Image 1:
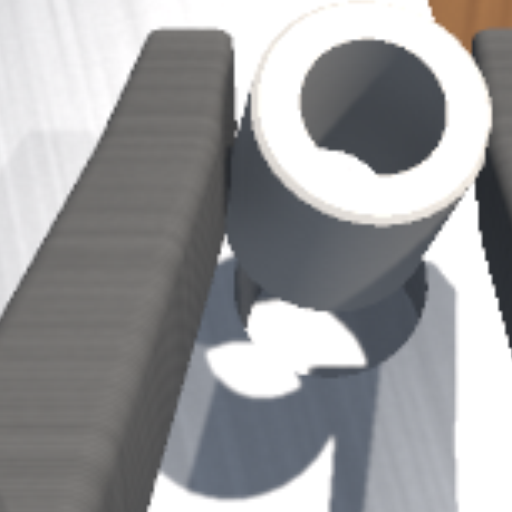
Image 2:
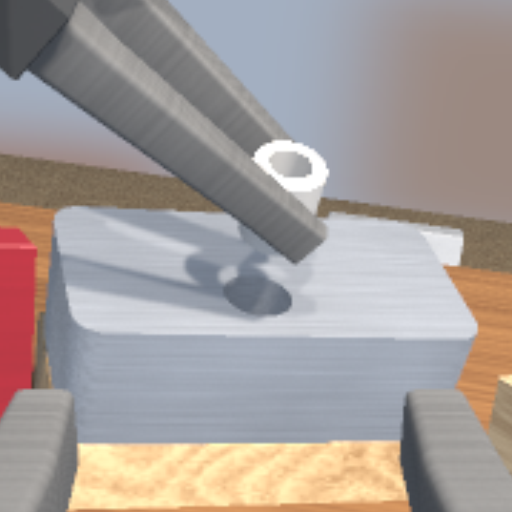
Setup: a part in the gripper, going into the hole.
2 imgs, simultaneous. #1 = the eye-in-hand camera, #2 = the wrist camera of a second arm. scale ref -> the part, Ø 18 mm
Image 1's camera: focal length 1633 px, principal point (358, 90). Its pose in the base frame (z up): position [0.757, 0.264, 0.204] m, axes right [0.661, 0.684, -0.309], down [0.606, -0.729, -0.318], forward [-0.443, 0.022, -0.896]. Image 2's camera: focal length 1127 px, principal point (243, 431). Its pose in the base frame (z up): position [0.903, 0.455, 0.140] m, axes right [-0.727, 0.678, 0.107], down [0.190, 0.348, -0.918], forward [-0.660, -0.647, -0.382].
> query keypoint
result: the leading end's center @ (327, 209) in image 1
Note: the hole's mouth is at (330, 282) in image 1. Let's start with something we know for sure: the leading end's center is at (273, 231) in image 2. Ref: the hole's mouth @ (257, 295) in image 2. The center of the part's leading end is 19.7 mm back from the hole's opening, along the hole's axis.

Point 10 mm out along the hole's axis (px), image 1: (328, 247)
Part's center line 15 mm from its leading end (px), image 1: (358, 140)
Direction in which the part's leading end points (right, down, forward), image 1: [-0.18, 0.42, 0.89]
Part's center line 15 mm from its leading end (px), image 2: (285, 185)
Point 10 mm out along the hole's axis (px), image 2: (265, 263)
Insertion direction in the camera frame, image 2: [-0.19, 0.74, 0.64]
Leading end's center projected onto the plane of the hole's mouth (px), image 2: (257, 295)
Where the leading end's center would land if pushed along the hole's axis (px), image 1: (330, 282)
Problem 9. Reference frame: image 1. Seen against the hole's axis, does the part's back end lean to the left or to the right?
Right
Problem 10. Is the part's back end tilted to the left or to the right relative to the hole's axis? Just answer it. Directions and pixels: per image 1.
Right
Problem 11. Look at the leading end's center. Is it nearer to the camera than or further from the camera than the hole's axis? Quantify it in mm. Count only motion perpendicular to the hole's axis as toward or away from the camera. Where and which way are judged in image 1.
0 mm
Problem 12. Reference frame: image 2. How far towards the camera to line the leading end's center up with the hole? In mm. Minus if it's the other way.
0
